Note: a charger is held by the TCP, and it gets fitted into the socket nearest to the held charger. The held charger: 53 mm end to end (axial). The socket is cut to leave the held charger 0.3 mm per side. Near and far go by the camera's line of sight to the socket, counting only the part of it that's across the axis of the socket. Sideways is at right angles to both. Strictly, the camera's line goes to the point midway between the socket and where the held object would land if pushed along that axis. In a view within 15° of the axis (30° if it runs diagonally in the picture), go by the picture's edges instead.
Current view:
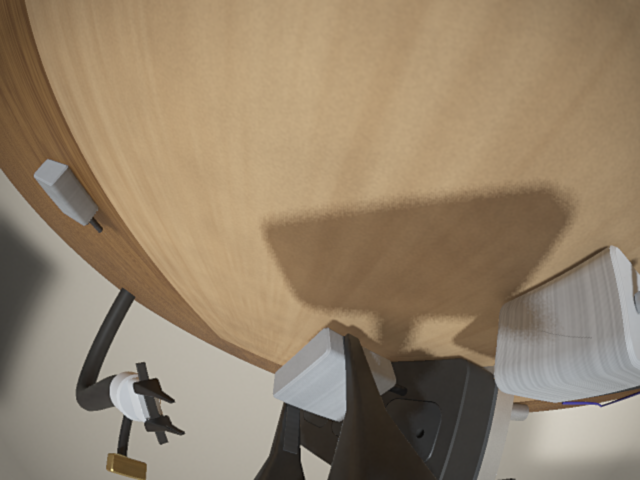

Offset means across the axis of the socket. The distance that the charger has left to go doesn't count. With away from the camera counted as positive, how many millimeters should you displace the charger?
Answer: -8 mm
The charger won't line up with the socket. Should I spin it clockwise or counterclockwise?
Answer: Spin it 39° clockwise.
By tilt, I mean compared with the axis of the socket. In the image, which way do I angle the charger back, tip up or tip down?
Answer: Tip up
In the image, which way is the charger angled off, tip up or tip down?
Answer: Tip down
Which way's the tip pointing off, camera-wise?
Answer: Away from the camera.
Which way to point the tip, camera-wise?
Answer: Toward the camera.
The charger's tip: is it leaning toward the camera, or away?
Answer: away
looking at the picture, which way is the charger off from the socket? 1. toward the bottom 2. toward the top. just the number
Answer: 2
